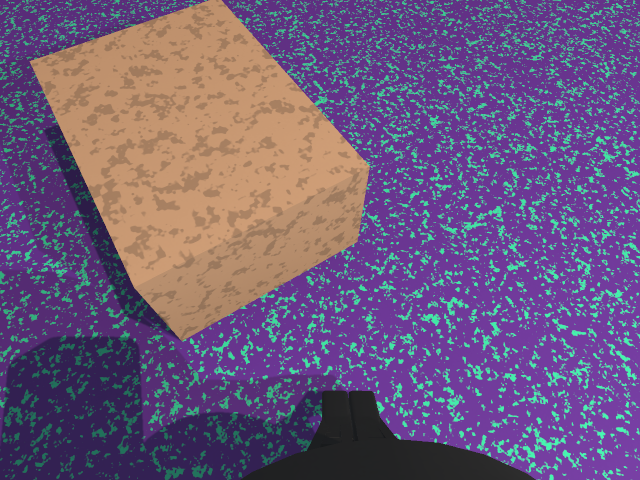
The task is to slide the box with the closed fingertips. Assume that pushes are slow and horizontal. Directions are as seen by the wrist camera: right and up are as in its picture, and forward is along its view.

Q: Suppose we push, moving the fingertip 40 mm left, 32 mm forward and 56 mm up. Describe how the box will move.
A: It slides along with almost no turn.
